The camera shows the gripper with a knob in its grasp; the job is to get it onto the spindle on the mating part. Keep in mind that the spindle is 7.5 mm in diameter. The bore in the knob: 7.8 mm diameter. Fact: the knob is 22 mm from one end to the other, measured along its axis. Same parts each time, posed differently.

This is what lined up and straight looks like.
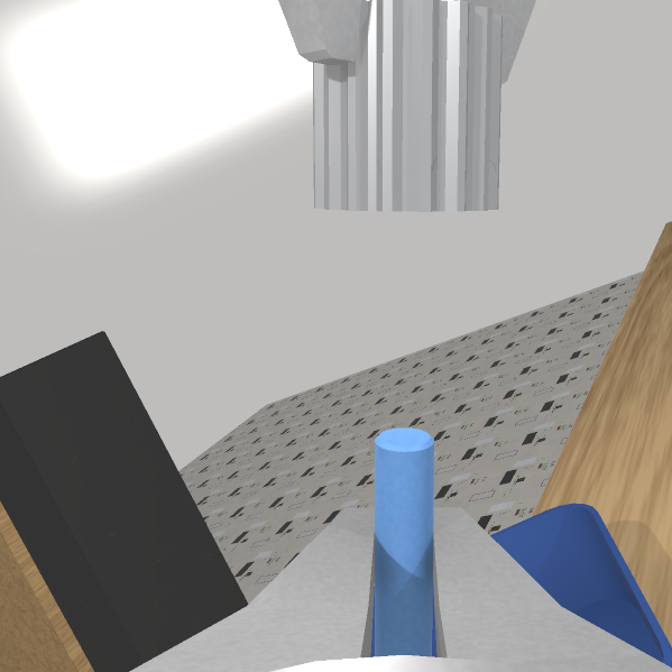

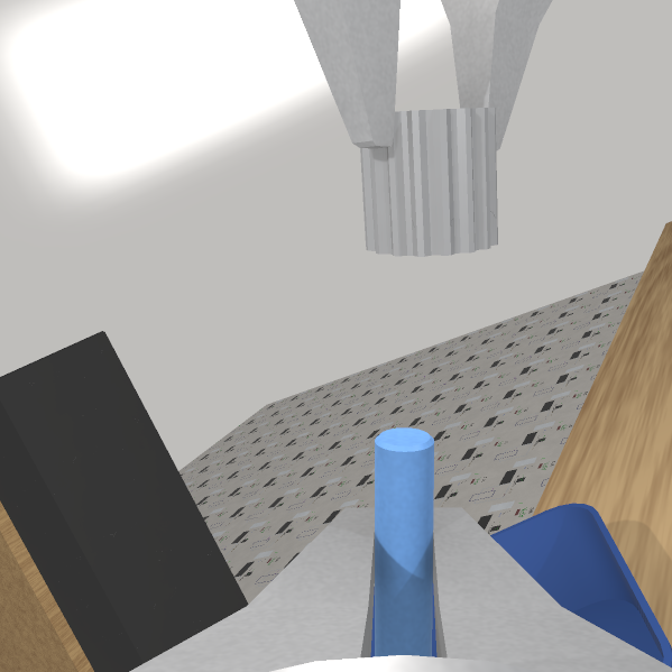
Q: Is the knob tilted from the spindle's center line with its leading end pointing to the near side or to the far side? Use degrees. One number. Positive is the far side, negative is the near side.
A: 5
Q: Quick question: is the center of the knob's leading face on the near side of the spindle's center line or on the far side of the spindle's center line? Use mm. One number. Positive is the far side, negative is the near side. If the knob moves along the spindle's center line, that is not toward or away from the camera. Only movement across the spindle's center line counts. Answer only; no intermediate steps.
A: 32.7
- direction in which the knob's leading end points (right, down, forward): [0.05, 0.98, 0.20]
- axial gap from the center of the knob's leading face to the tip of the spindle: 21.6 mm

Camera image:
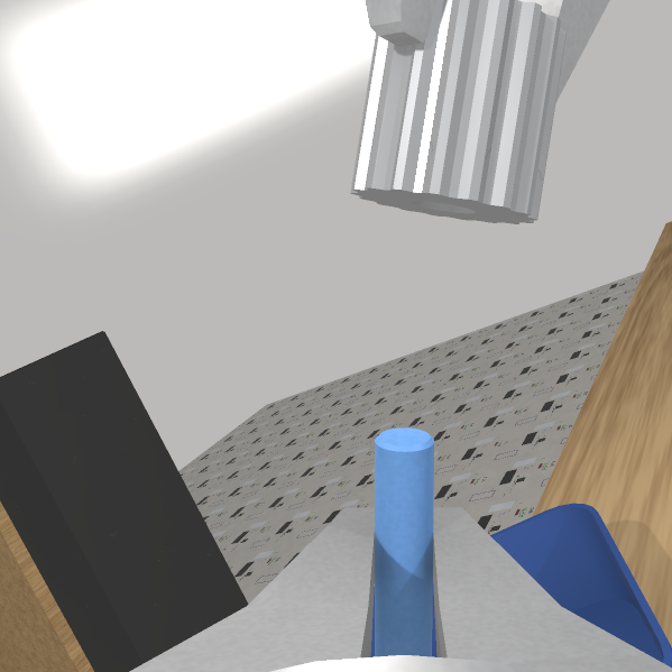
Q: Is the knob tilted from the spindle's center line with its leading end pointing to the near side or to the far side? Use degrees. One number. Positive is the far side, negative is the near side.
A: -8
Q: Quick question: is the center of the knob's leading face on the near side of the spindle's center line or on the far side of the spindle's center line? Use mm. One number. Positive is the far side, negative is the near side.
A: -1.7
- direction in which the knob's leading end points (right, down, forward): [-0.16, 0.99, -0.02]
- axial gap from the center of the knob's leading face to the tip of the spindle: 28.9 mm

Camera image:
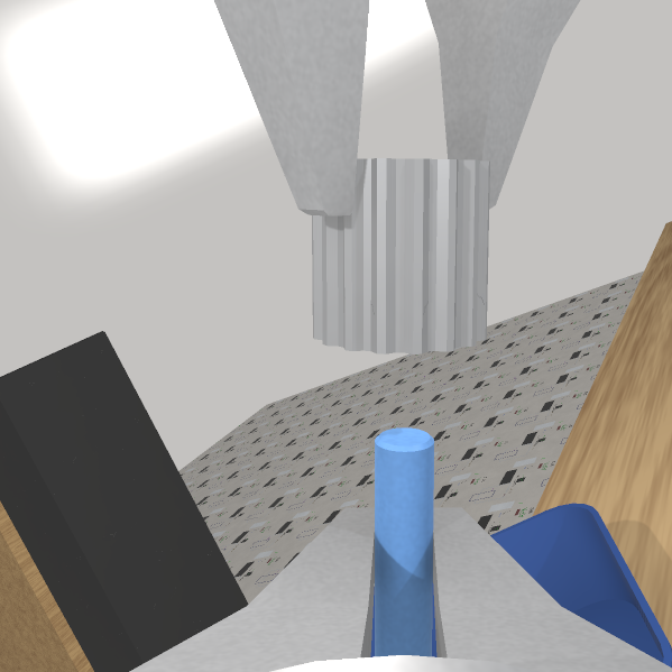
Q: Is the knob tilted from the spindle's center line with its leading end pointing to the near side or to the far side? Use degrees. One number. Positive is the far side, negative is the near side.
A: 0
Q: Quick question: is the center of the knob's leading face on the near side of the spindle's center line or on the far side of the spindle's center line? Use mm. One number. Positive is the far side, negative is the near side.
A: 3.2
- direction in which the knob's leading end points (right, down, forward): [-0.01, 0.99, 0.12]
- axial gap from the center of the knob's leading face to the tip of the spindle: 12.5 mm

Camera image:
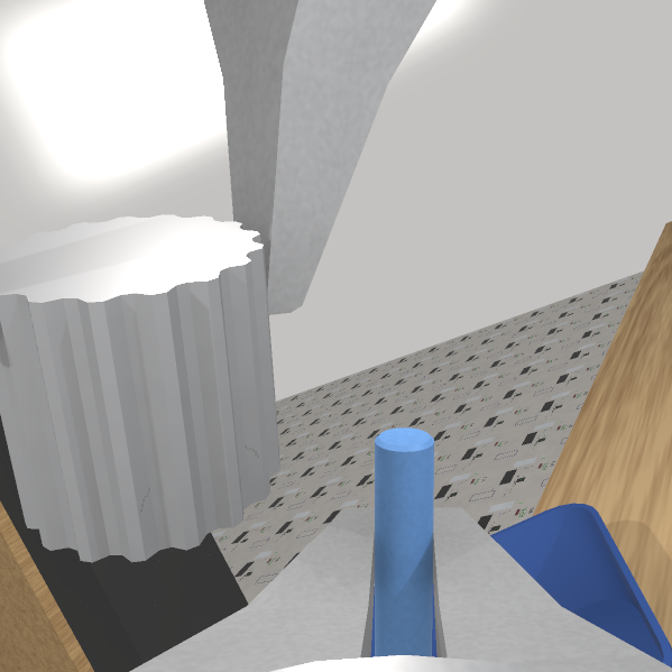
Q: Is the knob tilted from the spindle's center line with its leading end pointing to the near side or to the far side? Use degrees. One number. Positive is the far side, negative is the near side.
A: 13
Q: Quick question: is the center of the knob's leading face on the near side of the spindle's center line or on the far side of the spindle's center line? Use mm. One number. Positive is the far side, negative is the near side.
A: -19.6
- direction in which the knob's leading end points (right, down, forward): [0.01, 0.94, 0.34]
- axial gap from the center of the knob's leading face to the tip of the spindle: 4.7 mm

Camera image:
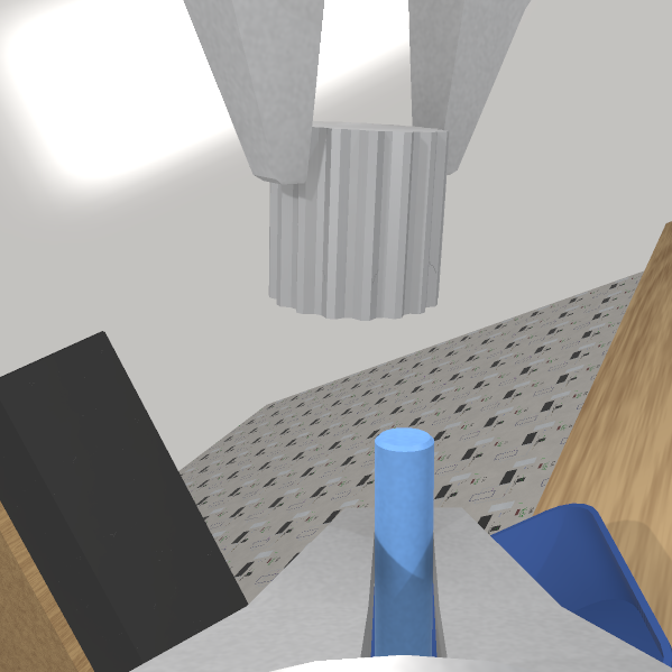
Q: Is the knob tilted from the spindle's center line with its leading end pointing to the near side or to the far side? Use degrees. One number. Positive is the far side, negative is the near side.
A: 7
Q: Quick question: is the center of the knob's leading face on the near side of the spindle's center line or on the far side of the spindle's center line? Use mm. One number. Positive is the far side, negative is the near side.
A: 6.7
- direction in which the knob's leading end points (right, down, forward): [-0.05, 0.97, 0.23]
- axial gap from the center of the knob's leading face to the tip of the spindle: 17.1 mm

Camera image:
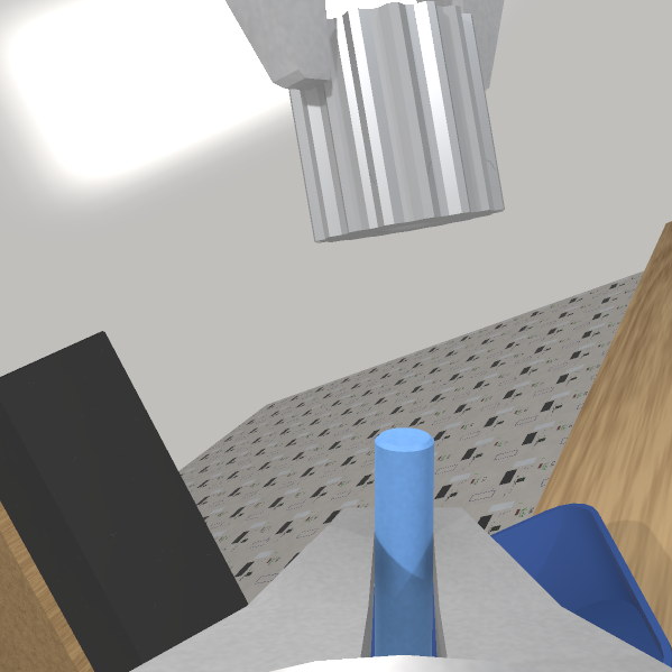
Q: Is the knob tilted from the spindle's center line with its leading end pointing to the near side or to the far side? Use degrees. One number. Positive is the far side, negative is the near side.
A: -6
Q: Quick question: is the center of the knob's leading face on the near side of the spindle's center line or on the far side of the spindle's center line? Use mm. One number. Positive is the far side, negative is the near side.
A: -4.0
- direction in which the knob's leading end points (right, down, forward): [0.17, 0.99, 0.01]
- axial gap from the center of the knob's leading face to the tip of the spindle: 26.8 mm

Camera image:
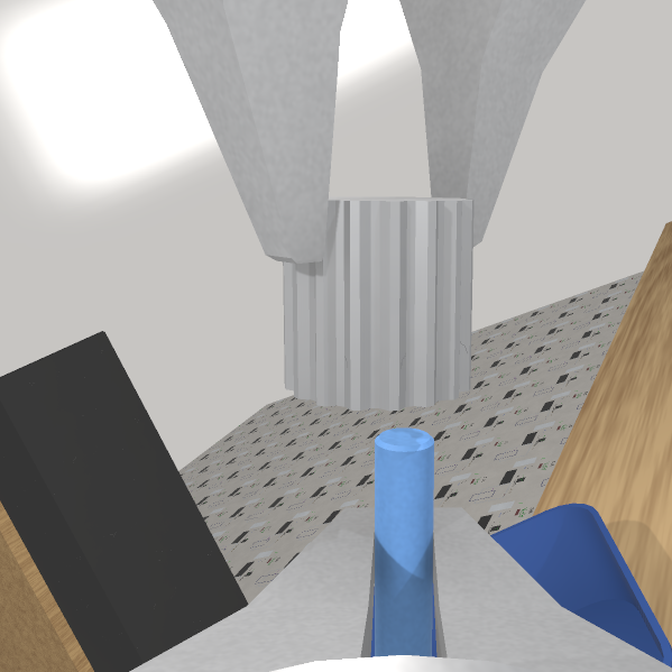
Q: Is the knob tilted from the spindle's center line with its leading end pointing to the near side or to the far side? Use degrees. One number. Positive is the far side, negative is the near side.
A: 0
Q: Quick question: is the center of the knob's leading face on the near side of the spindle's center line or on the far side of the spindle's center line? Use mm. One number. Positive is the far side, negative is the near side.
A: -3.1
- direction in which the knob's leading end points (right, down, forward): [-0.01, 0.99, 0.12]
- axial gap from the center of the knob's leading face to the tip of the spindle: 8.0 mm
